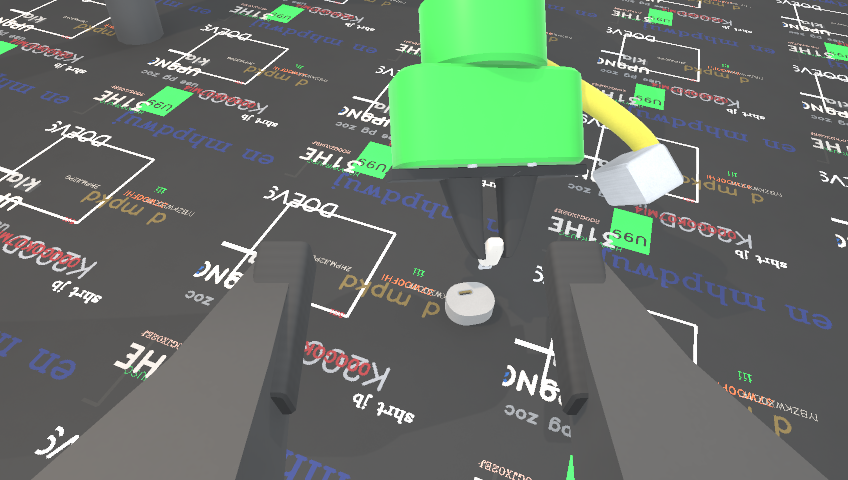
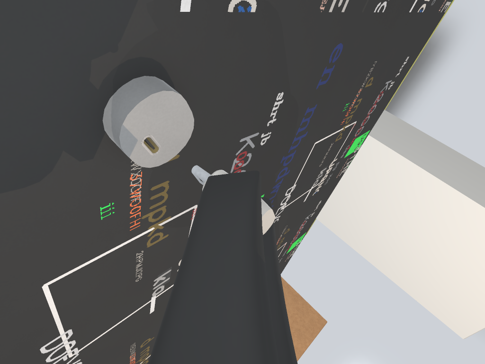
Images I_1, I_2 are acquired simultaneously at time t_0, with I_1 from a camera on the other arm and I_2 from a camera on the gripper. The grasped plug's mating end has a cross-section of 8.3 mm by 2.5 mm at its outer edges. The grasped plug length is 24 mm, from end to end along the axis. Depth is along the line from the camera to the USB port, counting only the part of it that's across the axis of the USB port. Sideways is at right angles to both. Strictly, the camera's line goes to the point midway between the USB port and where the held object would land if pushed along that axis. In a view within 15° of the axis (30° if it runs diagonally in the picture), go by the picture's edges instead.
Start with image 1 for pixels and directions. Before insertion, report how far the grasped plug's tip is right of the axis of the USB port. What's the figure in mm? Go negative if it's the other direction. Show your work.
Tip at (484, 267), USB port at (465, 292)
Gap along the axis ≈ 25.2 mm
Pushed straight in, it lands at (479, 294)
Its miss has a component of 13.8 px right
Scale that way ≈ 1.61 px/mm
Offset = 13.8 / 1.61 = 8.6 mm
So: 8.6

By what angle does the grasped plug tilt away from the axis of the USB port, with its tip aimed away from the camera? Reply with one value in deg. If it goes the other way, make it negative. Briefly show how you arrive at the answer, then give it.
If it were straight, the grasped plug would be seen about 42° from end-on
It's seen about 40° from end-on
Its tail end leans 42 - 40 = 2° toward the camera, so its tip points away from the camera
So: 2

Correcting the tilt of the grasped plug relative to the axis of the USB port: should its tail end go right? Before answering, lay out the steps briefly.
Tip at (484, 267)
20 mm back along its center line: (493, 246)
If it were straight, that would be at (489, 244)
The difference has a component of 4.5 px right
At about 1.79 px/mm, that's 4.5 / 1.79 = 2.5 mm
Its tail end leans asin(2.5 / 20) = 7° that way, so its tip points left
So: no
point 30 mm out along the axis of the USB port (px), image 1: (471, 260)
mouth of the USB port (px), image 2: (151, 145)
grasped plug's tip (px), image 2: (198, 174)
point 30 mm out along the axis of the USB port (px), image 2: (210, 202)
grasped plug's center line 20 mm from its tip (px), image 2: (252, 213)
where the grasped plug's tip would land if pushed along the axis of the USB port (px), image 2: (146, 126)
